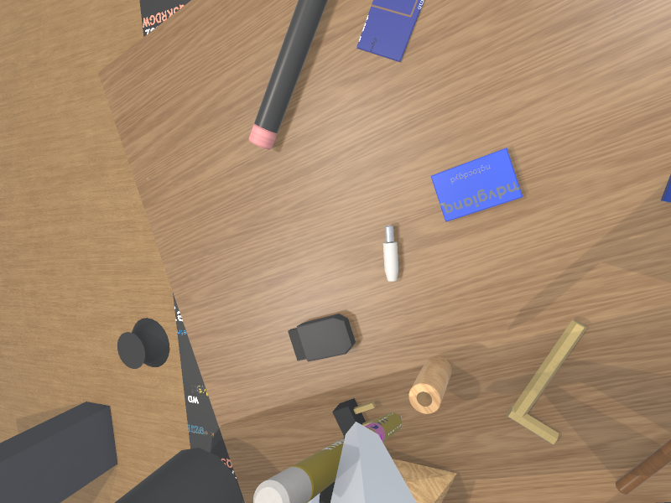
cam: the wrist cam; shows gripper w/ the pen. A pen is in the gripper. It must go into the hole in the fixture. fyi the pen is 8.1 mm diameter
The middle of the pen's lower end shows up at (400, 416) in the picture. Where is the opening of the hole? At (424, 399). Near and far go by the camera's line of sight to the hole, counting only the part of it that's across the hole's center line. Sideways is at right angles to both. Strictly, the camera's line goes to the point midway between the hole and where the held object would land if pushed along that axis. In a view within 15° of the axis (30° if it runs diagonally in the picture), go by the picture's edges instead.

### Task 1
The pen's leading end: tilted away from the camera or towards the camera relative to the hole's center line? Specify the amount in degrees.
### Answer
away, 19.8°

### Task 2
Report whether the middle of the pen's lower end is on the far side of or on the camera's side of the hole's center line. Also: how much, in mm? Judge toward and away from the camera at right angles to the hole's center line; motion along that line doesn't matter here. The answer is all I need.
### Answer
camera's side, 5.9 mm
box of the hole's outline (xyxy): [416, 391, 432, 406]
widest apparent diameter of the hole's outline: 17 px
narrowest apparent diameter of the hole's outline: 14 px
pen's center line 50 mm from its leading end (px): (373, 435)
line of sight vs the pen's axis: 13.9°
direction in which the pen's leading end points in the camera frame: [0.34, 0.23, 0.91]
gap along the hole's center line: 37.0 mm
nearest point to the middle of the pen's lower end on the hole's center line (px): (408, 434)
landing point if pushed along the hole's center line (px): (417, 384)
